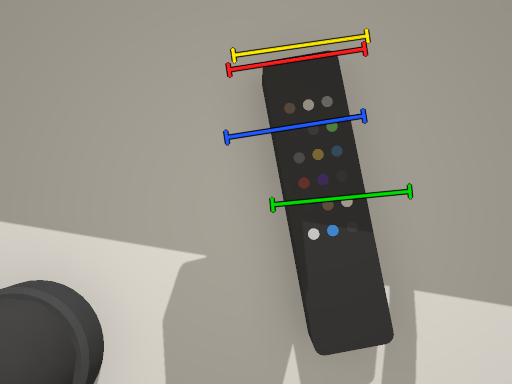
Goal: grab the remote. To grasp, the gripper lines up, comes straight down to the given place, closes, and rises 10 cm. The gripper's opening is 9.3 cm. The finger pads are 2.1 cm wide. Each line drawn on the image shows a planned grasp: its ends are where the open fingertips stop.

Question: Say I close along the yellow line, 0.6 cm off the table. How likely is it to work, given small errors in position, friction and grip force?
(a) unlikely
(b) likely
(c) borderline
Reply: a
